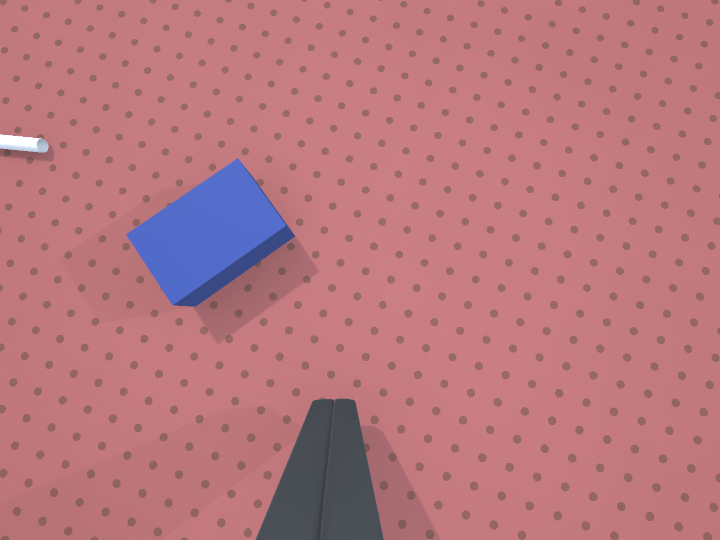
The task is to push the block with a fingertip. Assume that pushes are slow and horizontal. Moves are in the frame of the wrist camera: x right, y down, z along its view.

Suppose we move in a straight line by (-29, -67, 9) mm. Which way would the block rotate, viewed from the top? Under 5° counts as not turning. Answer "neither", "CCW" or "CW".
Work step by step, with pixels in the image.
The push goes from (335, 411) to (249, 203).
In the image, it goes mostly up.
The center of mass is at (215, 235).
The push's line passes right of the center of mass.
Pushing up, right of the center of mass, turns it counterclockwise.
Answer: CCW
